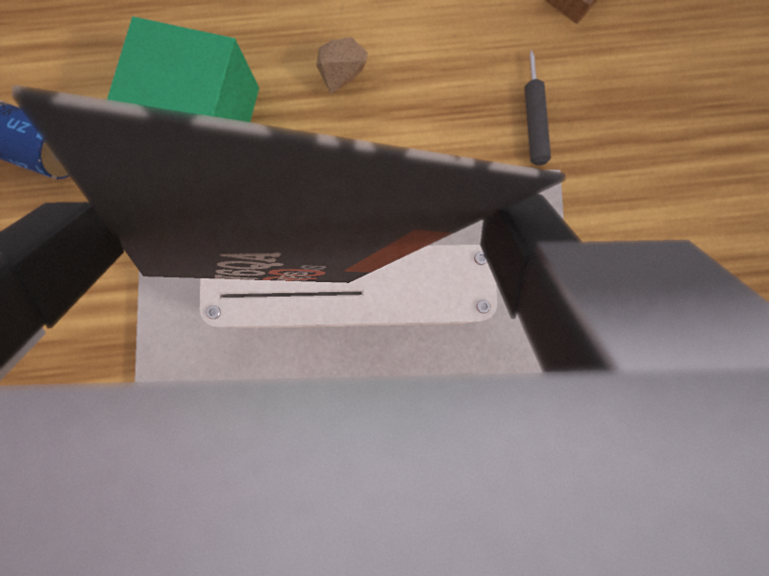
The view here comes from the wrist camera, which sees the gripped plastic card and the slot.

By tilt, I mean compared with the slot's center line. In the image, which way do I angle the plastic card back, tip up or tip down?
Tip up

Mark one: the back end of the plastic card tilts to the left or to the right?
right

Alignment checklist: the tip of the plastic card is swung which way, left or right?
left
